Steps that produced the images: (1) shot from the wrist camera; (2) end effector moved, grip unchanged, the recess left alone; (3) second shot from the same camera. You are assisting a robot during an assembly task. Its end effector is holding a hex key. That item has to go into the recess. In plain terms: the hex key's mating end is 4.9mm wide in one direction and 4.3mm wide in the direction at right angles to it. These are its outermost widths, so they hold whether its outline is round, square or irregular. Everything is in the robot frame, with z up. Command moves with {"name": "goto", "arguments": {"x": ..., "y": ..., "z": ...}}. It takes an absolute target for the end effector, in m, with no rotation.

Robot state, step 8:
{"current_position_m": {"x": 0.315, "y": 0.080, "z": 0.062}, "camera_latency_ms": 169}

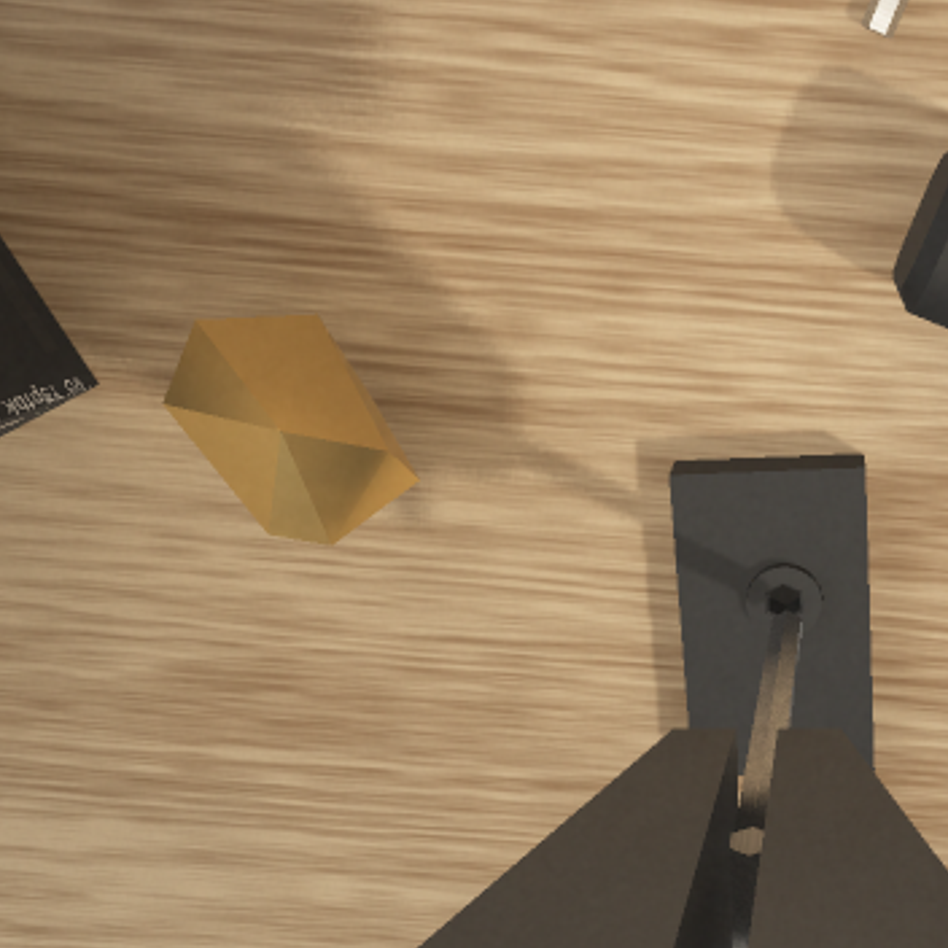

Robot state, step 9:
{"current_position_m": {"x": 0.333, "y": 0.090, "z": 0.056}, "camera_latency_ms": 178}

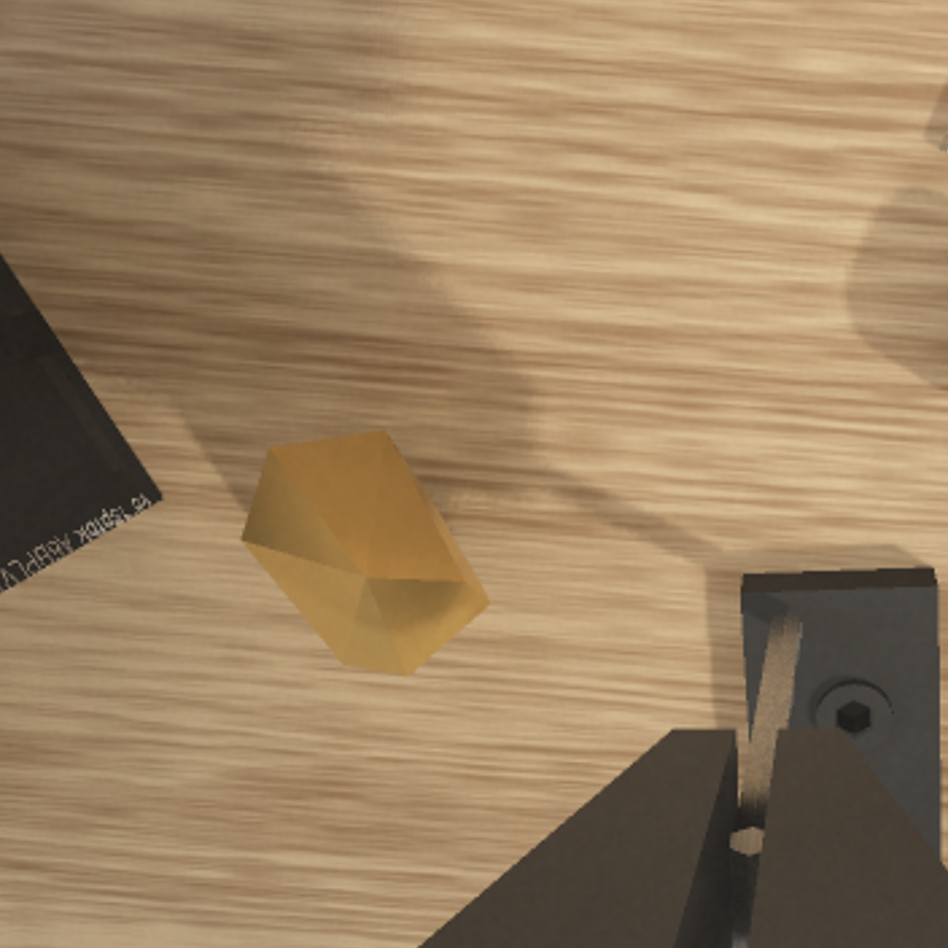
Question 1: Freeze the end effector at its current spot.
{"name": "goto", "arguments": {"x": 0.333, "y": 0.090, "z": 0.056}}
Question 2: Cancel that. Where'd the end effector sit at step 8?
{"x": 0.315, "y": 0.080, "z": 0.062}
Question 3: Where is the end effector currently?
{"x": 0.333, "y": 0.090, "z": 0.056}
